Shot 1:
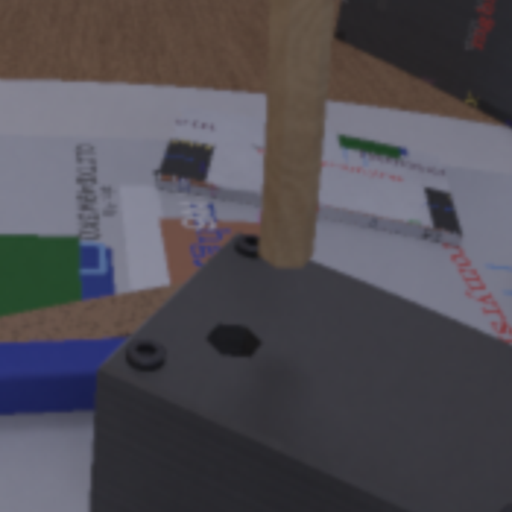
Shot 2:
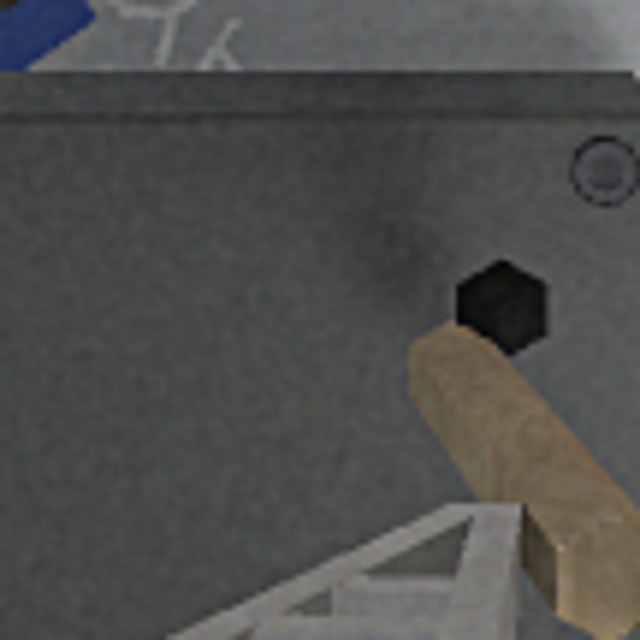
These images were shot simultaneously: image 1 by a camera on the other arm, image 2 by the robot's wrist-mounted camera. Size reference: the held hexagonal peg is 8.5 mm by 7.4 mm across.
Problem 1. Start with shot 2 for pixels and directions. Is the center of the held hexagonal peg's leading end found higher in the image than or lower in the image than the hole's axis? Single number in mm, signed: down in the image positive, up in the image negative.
1.7
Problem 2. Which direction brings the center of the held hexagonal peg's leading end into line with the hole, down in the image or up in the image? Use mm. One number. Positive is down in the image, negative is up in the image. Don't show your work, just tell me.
-1.7
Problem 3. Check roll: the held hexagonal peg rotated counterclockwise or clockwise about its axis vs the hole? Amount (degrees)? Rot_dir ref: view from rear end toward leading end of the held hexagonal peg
2° clockwise
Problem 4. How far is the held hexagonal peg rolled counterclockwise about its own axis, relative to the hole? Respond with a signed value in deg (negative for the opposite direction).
-2
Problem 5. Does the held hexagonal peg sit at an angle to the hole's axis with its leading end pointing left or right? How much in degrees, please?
7° left
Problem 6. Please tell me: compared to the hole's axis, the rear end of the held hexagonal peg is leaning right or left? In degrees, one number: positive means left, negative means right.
-7
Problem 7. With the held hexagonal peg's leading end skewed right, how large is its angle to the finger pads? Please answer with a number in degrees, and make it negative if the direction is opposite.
-12
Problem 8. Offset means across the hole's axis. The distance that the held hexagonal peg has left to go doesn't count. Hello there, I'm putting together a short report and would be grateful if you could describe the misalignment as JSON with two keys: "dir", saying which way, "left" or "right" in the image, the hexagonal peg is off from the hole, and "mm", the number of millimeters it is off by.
{"dir": "left", "mm": 5.1}
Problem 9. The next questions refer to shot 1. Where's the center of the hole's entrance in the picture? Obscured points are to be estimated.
(234, 340)
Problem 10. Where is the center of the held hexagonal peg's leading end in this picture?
(286, 256)
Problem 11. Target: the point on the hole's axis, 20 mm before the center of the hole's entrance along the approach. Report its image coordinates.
(254, 238)
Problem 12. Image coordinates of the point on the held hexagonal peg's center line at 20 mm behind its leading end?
(294, 135)
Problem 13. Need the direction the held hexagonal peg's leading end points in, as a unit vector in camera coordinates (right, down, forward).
[0.01, 0.76, 0.65]
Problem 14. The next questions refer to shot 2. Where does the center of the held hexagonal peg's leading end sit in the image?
(451, 367)
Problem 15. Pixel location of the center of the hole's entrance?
(502, 310)
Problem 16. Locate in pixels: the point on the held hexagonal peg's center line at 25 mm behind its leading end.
(497, 429)
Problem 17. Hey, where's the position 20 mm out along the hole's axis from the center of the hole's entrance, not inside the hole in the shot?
(510, 351)
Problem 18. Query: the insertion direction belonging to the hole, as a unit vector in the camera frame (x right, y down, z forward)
[-0.13, -0.22, 0.97]
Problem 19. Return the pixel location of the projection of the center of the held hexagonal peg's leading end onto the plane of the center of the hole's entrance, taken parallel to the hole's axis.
(447, 329)
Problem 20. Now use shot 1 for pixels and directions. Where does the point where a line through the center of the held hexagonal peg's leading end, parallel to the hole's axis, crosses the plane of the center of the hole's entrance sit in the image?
(265, 346)
